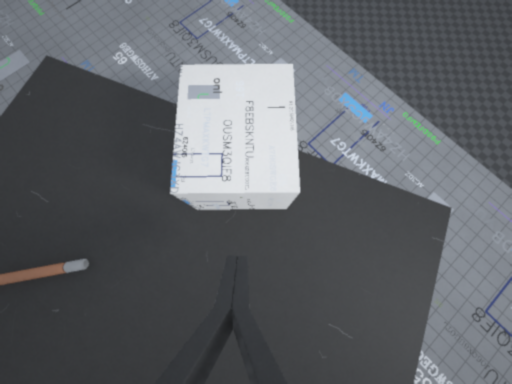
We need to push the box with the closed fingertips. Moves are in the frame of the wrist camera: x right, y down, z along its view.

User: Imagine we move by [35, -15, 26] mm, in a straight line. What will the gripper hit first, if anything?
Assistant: Nothing
